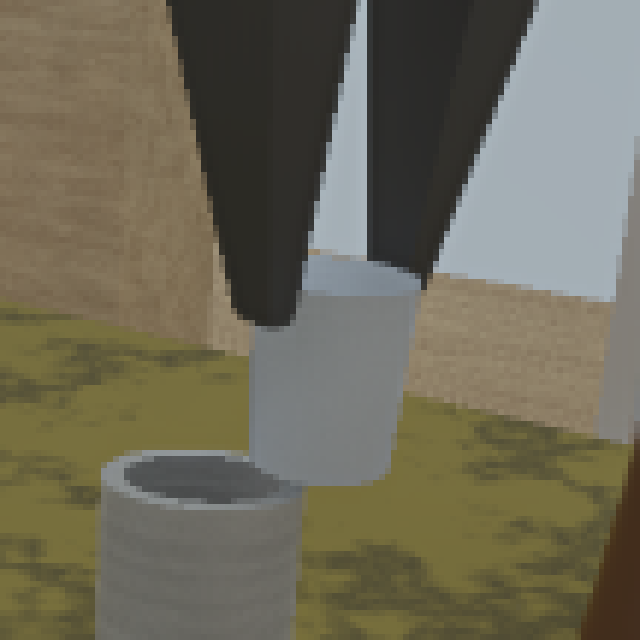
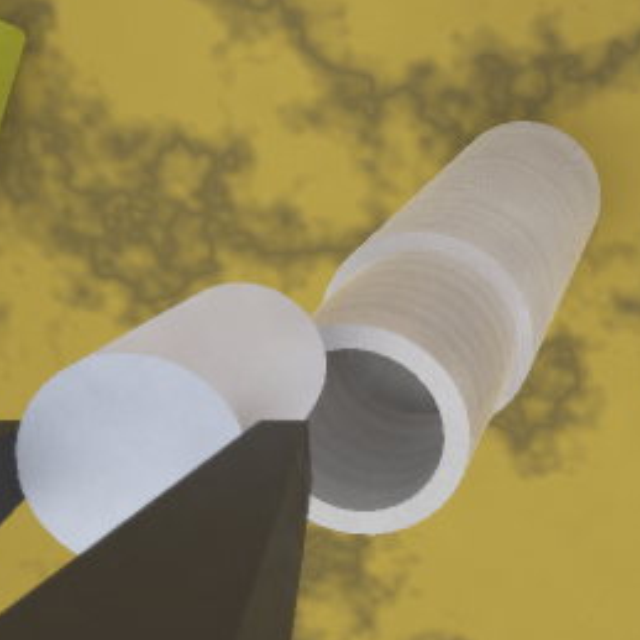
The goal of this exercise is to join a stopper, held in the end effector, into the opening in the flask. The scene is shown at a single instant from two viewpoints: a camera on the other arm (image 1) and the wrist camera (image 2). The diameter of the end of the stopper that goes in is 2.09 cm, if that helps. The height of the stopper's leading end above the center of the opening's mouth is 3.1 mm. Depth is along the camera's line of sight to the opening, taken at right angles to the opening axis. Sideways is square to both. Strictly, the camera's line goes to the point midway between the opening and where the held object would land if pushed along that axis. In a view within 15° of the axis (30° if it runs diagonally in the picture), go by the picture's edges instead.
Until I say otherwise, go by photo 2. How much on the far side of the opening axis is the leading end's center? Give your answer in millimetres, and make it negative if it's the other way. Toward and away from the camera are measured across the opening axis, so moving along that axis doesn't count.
-0.1
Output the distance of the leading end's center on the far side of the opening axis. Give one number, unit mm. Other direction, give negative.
-0.1
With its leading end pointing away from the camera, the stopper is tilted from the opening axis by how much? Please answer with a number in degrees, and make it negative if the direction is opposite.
+4
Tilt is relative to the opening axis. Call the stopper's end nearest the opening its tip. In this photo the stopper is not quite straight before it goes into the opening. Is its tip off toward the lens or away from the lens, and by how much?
Away from the lens, 4°
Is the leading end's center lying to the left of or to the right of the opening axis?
Left
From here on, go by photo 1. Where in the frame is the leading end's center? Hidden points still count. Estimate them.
(318, 460)
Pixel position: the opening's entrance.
(203, 477)
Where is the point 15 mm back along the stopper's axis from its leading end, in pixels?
(329, 355)
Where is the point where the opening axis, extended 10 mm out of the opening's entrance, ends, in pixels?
(207, 406)
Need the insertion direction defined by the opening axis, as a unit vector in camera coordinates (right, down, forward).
[-0.07, 0.94, 0.33]
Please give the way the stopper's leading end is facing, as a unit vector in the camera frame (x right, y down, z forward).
[-0.08, 0.91, 0.40]
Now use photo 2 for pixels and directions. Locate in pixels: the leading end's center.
(244, 361)
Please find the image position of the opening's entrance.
(356, 431)
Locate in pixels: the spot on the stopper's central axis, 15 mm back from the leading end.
(185, 415)
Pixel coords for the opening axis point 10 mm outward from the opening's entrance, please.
(325, 474)
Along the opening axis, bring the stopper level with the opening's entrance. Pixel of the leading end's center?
(256, 350)
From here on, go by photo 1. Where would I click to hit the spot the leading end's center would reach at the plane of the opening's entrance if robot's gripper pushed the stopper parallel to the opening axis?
(316, 482)
